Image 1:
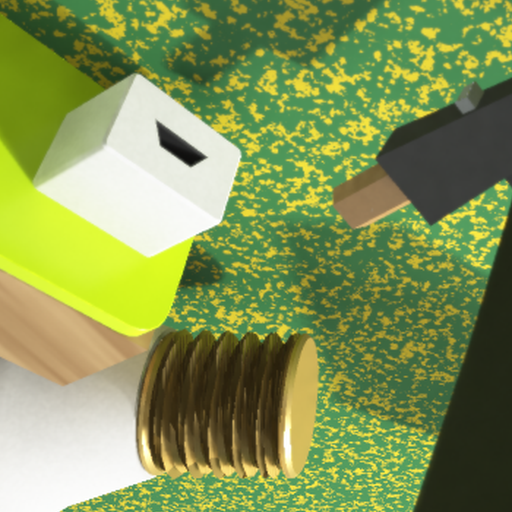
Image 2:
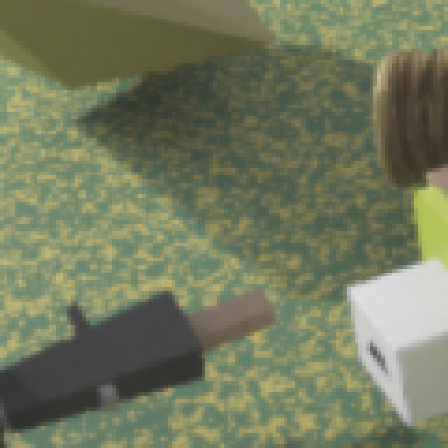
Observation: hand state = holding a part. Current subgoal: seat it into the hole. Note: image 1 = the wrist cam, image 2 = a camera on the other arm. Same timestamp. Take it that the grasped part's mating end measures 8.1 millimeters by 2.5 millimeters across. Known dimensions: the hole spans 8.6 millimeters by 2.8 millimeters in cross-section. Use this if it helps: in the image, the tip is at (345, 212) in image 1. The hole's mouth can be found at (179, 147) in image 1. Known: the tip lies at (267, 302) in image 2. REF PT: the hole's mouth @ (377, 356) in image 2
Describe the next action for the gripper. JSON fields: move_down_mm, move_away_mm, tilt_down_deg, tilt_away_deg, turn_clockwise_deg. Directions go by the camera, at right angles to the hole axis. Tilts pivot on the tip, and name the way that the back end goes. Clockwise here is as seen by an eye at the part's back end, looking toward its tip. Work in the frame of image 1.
{"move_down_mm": -19.6, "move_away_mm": -14.9, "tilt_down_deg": 3, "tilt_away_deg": 2, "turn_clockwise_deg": -20}
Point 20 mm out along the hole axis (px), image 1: (280, 92)
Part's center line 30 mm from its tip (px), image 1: (496, 131)
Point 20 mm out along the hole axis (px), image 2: (255, 400)
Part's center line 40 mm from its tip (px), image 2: (31, 393)
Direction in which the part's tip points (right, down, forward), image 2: [0.87, -0.34, 0.35]
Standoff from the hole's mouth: 9 mm
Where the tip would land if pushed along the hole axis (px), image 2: (322, 283)
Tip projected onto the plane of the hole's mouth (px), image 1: (300, 233)
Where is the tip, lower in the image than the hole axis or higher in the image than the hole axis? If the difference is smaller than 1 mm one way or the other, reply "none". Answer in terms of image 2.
Higher
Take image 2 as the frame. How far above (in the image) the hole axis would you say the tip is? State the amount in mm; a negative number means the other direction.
14
